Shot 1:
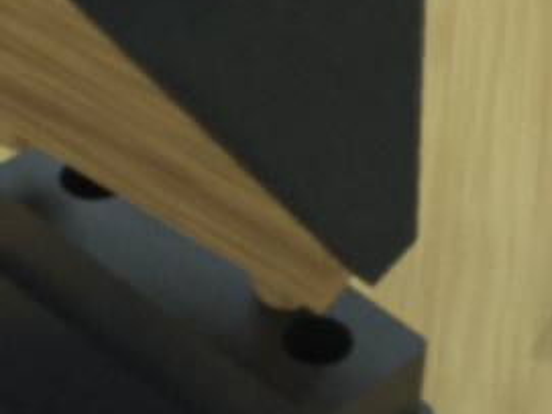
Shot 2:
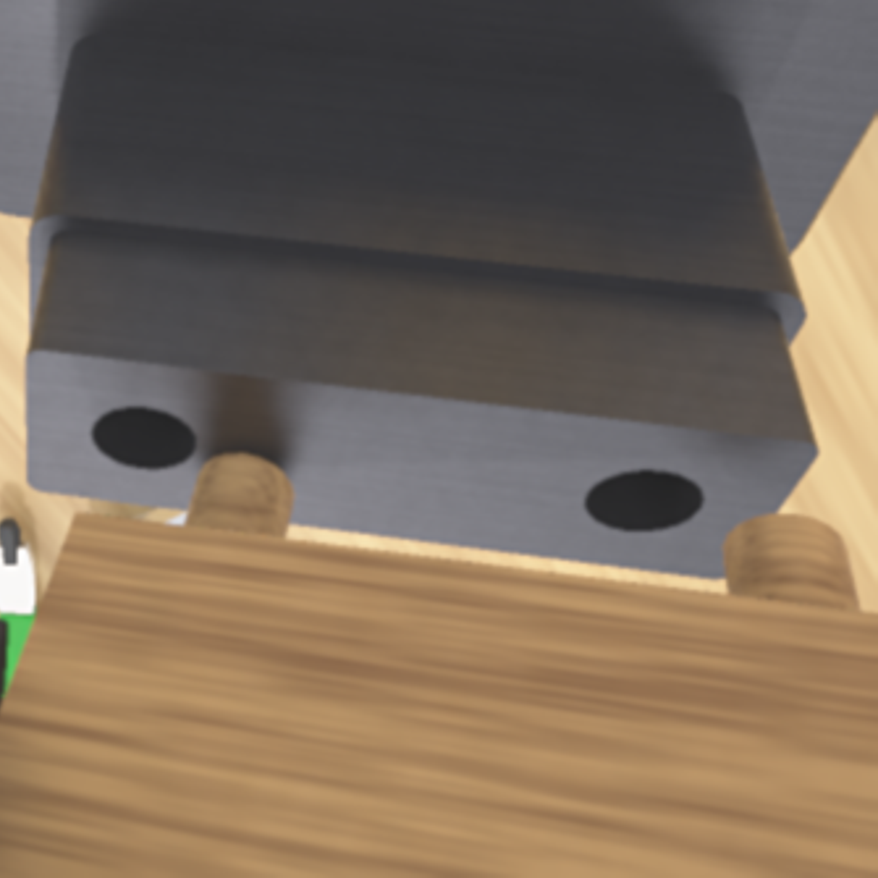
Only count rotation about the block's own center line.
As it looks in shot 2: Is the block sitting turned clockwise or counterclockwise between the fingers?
Counterclockwise
